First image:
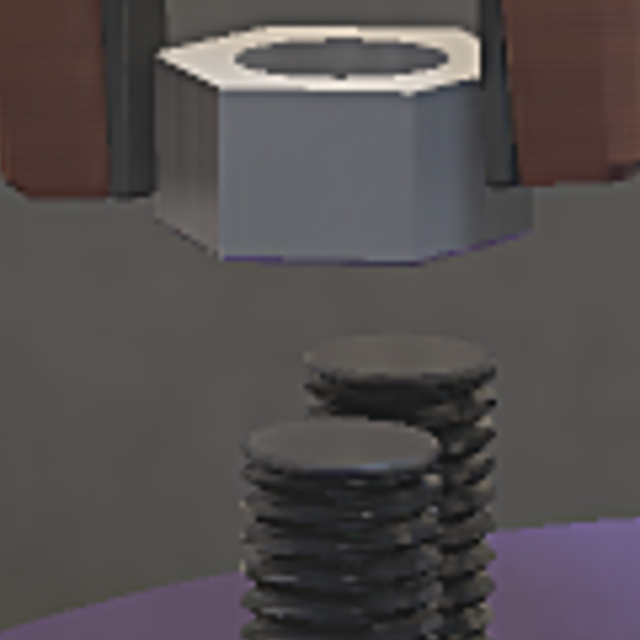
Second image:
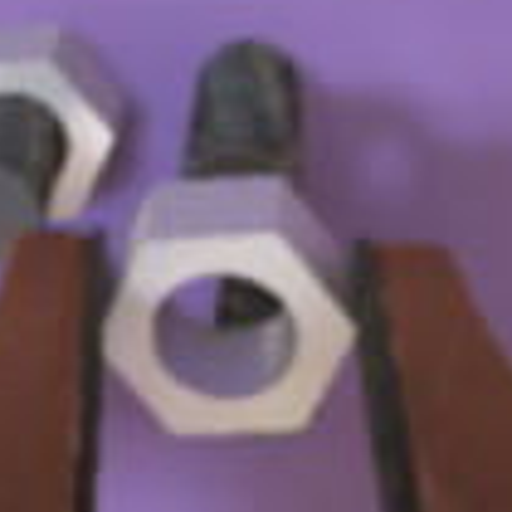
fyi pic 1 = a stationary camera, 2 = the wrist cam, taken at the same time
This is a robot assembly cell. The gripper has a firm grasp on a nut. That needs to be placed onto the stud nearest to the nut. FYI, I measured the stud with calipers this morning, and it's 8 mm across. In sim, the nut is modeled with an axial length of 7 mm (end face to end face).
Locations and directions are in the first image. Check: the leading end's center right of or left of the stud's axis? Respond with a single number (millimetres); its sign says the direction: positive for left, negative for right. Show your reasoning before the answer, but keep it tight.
Leading end at (342, 231), stud at (342, 441)
Gap along the axis ≈ 8.3 mm
Pushed straight on, it lands at (341, 441)
Its miss has a component of 0.7 px left
Scale that way ≈ 25.74 px/mm
Offset = 0.7 / 25.74 = 0.0 mm
Answer: 0.0
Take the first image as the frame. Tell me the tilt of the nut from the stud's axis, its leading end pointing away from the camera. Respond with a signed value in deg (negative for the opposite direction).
0
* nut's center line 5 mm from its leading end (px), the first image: (342, 104)
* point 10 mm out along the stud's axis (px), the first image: (343, 188)
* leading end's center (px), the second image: (230, 270)
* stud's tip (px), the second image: (237, 200)
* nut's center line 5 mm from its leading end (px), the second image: (225, 318)
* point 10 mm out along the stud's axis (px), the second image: (227, 286)
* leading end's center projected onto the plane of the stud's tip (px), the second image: (237, 200)
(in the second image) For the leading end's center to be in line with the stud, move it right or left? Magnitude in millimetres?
0.0 mm
